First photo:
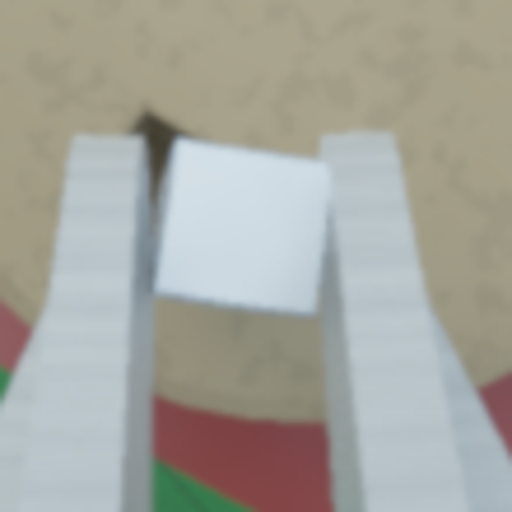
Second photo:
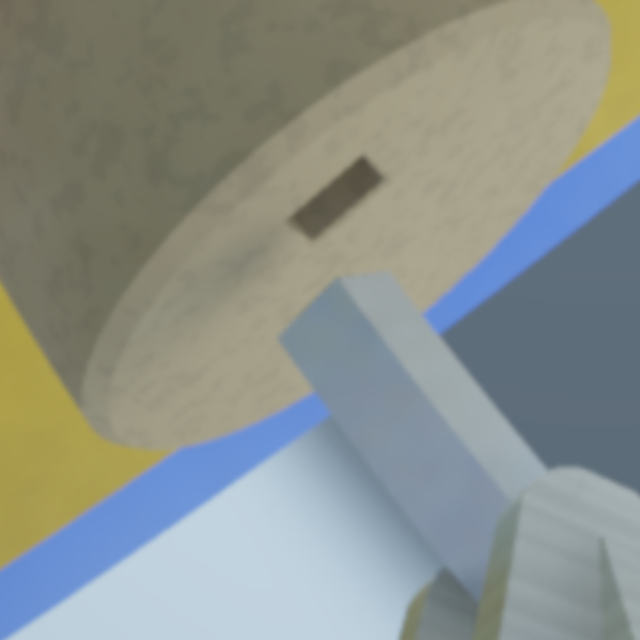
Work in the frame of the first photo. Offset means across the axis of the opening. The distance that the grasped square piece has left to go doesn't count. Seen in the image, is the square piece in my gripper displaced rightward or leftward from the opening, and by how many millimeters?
Rightward, 4.0 mm
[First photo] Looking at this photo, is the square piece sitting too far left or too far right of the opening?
It's sitting too far right.
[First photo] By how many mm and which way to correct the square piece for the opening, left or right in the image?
4.0 mm left
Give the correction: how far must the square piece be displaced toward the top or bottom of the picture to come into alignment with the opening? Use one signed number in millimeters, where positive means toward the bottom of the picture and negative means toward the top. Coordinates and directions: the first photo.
-6.5 mm
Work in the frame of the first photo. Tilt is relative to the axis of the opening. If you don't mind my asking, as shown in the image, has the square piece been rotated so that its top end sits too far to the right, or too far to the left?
Its top end sits 3° too far to the right.
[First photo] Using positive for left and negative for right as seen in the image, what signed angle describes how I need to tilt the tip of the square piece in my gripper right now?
-3°
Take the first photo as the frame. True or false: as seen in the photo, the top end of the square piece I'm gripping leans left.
False
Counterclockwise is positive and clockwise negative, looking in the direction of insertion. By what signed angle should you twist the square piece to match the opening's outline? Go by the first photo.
-22°
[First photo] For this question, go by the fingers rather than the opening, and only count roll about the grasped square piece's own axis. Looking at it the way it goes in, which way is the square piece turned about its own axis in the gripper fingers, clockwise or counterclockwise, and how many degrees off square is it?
10° clockwise
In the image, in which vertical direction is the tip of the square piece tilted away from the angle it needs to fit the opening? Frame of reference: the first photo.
Up
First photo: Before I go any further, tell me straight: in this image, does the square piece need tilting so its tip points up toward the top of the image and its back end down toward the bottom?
No
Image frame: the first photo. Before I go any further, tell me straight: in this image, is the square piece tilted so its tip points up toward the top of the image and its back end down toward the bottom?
Yes
